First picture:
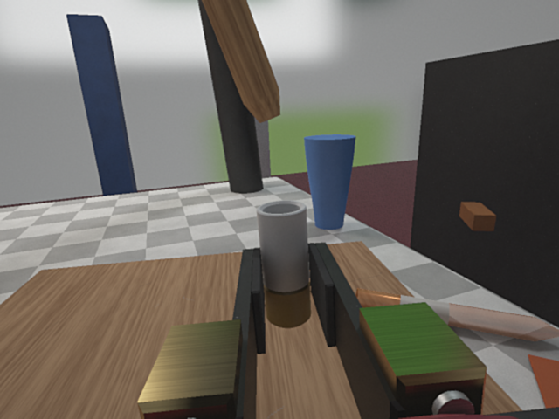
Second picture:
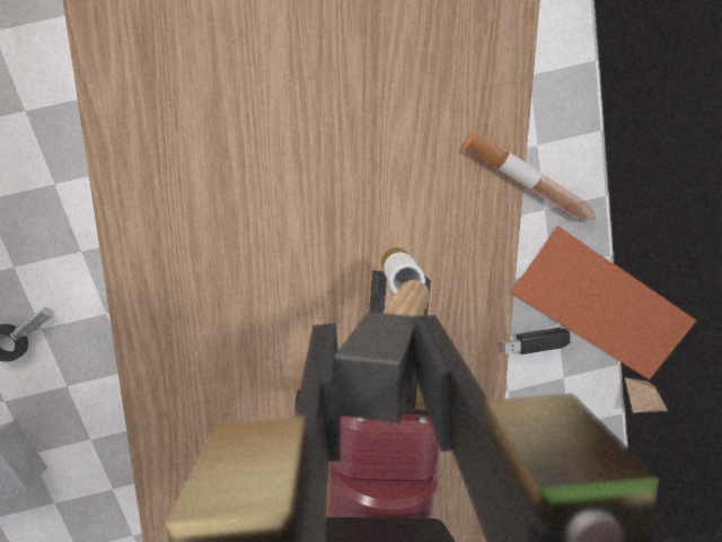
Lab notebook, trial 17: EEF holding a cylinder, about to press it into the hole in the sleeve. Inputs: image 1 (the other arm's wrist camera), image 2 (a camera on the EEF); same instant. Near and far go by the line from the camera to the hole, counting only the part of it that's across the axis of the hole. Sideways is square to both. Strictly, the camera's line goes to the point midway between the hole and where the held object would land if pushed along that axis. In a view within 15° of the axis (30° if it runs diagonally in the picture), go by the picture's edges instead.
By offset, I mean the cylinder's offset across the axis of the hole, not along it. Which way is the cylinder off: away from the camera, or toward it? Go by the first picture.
away

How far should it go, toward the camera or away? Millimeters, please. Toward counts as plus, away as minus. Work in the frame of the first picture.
+4 mm

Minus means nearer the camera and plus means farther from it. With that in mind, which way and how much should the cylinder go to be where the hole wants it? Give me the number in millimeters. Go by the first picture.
-4 mm

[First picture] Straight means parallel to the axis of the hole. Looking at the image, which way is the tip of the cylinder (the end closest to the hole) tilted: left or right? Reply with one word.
right

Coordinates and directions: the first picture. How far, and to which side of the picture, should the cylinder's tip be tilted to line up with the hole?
17.4° to the left

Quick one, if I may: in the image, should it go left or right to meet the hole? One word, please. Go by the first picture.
right

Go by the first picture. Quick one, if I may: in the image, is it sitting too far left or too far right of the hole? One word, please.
left
